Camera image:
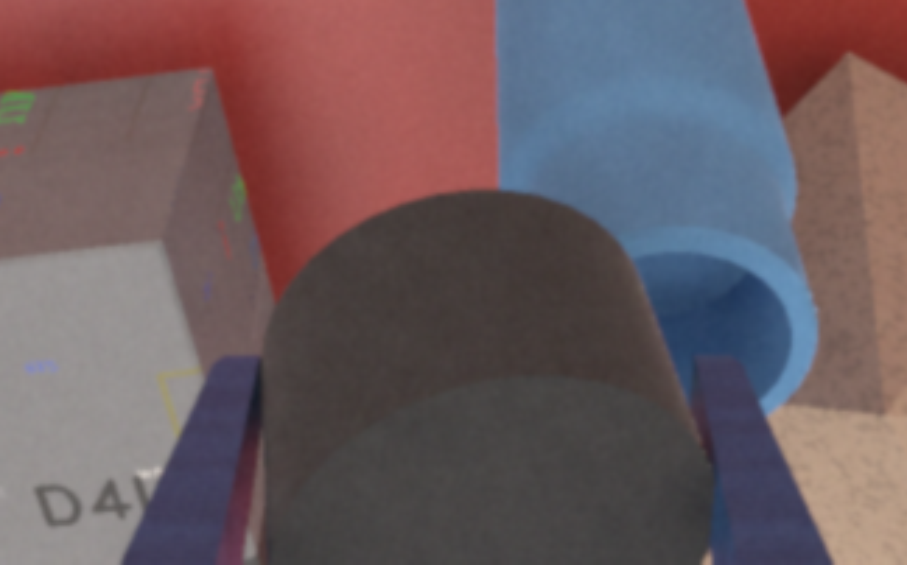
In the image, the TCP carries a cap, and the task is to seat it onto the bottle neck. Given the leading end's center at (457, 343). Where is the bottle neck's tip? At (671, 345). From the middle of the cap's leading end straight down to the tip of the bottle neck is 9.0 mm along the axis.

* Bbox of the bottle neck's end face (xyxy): [531, 236, 812, 447]
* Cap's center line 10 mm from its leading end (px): (476, 440)
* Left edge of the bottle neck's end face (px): (530, 354)
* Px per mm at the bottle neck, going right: 10.4
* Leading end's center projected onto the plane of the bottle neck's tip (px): (458, 267)
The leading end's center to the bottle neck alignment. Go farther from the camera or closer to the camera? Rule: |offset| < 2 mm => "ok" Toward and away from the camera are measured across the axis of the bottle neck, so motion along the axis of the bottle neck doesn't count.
Farther
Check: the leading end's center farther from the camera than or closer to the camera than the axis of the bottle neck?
Closer
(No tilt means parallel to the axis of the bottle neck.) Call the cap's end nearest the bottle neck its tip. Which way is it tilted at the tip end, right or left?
left
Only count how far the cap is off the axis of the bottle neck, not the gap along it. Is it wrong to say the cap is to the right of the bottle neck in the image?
Yes
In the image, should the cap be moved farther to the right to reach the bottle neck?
Yes
